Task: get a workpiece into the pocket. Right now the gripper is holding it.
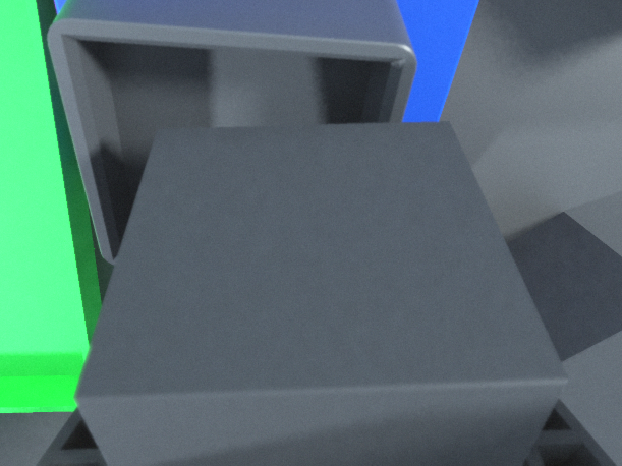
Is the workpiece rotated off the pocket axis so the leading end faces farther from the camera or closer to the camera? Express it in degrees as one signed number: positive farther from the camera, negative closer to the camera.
+5
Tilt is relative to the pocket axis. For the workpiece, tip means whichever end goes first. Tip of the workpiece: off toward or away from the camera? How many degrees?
Away, 5°
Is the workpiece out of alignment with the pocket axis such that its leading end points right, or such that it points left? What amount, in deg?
0 degrees
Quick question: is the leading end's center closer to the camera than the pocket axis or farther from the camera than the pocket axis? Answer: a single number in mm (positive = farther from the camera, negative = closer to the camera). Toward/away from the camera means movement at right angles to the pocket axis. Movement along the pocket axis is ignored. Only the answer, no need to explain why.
+13
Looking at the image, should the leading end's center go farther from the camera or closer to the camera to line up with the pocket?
closer
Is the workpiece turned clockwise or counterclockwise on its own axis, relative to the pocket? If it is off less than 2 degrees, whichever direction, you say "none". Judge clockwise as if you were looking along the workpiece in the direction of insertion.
counterclockwise
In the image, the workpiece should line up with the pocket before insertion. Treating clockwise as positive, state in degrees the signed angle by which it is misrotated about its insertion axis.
-6°
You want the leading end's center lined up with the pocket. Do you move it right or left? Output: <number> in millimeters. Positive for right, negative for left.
-16
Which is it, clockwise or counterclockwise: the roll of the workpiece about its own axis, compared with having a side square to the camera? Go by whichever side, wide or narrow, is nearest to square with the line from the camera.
clockwise
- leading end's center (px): (305, 232)
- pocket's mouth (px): (236, 175)
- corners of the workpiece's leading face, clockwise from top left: (157, 127), (449, 120), (413, 308), (197, 316)
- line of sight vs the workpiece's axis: 42 degrees
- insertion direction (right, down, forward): [-0.04, -0.72, 0.69]
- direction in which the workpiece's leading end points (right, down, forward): [-0.04, -0.65, 0.76]
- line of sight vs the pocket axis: 41 degrees
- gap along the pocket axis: 6 mm
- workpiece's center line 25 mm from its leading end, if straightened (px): (310, 320)
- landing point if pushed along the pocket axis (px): (304, 214)
